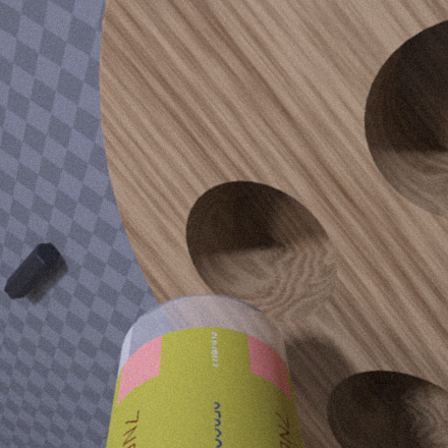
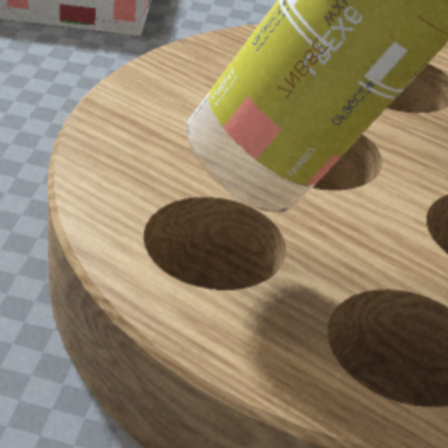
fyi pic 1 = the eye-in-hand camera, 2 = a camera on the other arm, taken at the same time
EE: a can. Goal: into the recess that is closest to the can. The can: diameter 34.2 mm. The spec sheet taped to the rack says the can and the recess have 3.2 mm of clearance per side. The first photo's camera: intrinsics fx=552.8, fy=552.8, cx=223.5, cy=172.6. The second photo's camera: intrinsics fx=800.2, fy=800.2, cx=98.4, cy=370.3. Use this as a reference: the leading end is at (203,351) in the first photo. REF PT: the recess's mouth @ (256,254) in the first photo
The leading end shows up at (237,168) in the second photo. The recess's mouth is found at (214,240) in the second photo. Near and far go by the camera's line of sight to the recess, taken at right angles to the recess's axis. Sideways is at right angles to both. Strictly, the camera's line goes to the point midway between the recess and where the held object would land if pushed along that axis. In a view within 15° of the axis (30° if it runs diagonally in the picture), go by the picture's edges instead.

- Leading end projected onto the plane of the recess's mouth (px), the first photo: (256,275)
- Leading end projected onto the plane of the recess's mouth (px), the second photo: (219,255)

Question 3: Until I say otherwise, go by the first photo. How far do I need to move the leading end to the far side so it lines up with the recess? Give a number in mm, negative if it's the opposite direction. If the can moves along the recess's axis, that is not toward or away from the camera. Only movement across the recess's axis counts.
-5.5

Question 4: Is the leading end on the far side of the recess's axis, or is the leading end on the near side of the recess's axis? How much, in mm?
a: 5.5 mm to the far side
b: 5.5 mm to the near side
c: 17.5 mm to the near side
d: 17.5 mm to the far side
a
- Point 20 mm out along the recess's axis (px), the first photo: (221,302)
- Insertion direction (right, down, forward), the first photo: [0.44, -0.41, 0.80]
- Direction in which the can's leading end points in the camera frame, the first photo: [-0.04, -0.46, 0.89]
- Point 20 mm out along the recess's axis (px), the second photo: (225,182)

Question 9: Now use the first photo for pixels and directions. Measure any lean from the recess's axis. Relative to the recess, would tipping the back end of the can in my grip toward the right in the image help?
No
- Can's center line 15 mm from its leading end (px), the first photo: (204,410)
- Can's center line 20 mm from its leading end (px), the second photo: (290,105)
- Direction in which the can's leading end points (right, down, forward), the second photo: [-0.51, 0.59, 0.63]

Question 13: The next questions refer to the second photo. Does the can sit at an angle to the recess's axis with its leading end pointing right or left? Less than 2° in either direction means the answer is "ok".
Left

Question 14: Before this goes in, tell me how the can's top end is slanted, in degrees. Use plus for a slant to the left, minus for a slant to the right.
-27°
